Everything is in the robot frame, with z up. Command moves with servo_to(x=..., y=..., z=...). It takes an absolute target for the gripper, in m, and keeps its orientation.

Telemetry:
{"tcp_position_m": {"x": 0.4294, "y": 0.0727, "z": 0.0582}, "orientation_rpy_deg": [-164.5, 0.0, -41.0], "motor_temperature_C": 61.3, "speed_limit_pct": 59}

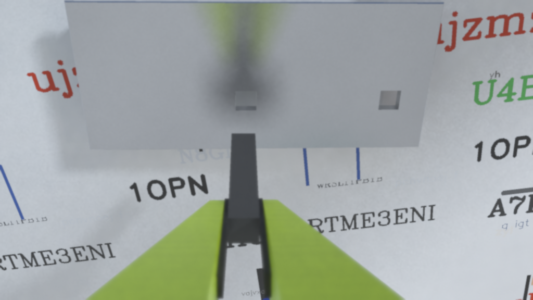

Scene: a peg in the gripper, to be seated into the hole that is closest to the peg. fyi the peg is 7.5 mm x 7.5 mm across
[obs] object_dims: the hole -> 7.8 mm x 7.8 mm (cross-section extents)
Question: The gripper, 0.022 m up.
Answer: servo_to(x=0.4294, y=0.0727, z=0.0802)
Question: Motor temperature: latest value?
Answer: 61.3 C
